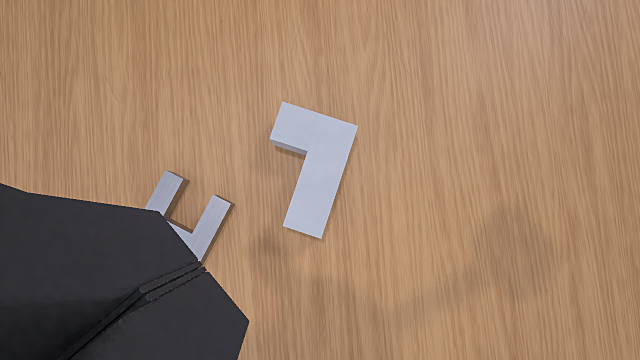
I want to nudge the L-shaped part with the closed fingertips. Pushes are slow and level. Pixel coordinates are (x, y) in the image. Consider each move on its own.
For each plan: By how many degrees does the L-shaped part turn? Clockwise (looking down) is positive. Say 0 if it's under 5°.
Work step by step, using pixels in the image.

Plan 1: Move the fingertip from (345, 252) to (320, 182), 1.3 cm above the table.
Center of mass: (314, 165)
The line of the push goes through the center of mass.
The fingertip meets that side 52° from head-on, so it slides along it, and the force ends up left of the center of mass.
That turns it clockwise.
Answer: 28

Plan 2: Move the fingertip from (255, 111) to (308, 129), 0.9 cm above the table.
Center of mass: (314, 165)
Looking along the push, its line passes 2.1 cm left of the center of mass.
Pushing on the left turns it clockwise.
Answer: 26

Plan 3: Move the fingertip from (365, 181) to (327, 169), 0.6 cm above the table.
Center of mass: (314, 165)
Looking along the push, its line passes 0.1 cm right of the center of mass.
That leaves almost no lever to turn it.
Answer: 0

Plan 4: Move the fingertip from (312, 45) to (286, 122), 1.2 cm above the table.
Center of mass: (314, 165)
Looking along the push, its line passes 2.5 cm right of the center of mass.
Pushing on the right turns it counterclockwise.
Answer: -17

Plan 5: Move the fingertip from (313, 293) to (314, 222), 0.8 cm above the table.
Center of mass: (314, 165)
The line of the push goes through the center of mass.
That leaves almost no lever to turn it.
Answer: 0
